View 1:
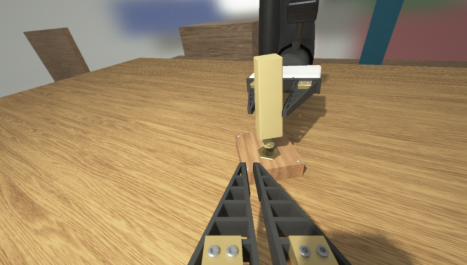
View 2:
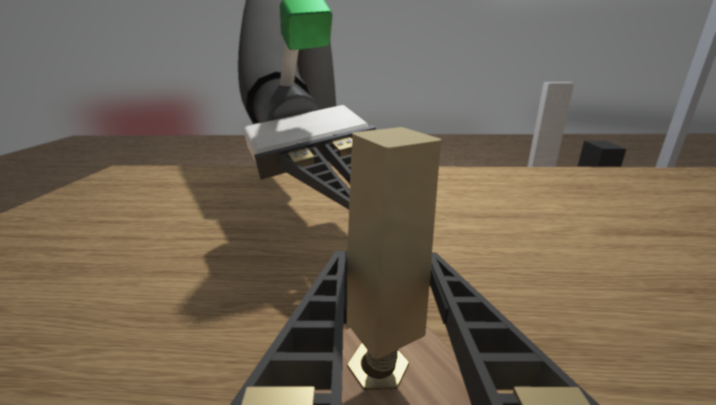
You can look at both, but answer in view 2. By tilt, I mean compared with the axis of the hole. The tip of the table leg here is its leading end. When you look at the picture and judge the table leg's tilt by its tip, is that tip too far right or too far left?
The tip is too far left.

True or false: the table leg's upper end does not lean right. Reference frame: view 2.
false

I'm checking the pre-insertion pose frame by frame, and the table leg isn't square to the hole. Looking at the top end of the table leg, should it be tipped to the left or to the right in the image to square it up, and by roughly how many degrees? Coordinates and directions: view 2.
To the left, about 2°

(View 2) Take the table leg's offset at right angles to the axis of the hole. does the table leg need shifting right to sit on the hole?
no

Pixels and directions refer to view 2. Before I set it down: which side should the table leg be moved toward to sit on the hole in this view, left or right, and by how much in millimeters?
Left, 1.8 millimeters

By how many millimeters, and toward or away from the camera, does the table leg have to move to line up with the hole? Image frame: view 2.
4.1 mm away from the camera.
